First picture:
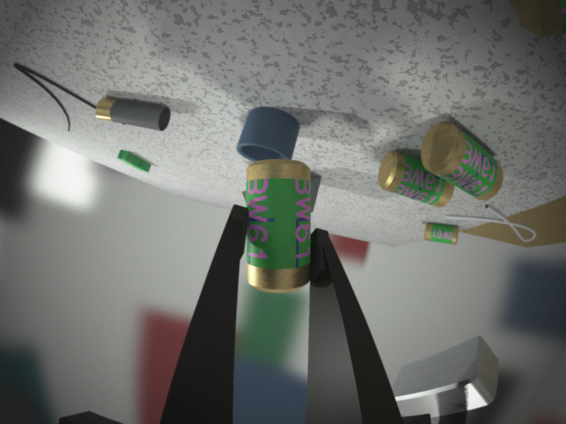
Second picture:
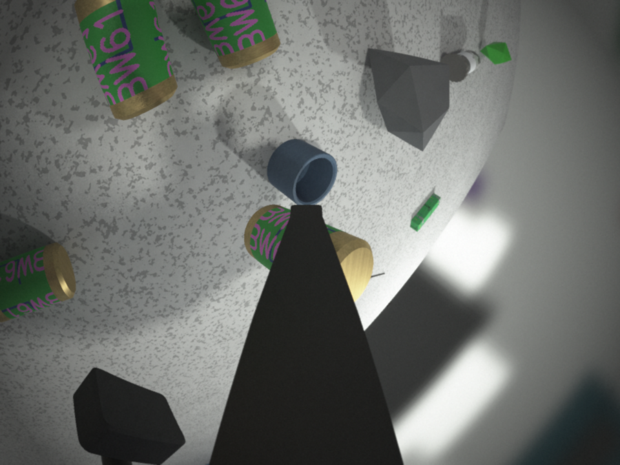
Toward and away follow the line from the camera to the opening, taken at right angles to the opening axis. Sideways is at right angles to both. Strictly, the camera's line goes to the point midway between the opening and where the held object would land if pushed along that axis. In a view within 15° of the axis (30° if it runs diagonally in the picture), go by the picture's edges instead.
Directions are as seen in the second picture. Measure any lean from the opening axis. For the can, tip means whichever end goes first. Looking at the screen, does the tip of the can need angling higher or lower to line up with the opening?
Higher
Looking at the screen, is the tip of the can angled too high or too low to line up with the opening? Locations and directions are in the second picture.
Too low
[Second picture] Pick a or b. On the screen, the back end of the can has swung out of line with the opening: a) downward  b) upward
b
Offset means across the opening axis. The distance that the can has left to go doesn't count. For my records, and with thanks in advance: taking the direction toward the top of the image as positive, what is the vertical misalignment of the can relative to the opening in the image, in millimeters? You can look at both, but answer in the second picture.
-34.2 mm
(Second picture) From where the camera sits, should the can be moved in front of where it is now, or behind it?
behind
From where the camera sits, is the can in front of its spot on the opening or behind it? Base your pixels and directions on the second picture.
in front
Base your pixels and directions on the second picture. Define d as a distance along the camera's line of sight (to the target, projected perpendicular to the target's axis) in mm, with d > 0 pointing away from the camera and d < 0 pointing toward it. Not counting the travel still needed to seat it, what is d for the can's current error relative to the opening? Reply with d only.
-25.7
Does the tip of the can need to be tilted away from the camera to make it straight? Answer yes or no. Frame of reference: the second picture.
no
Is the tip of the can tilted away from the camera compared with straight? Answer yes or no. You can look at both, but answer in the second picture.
yes
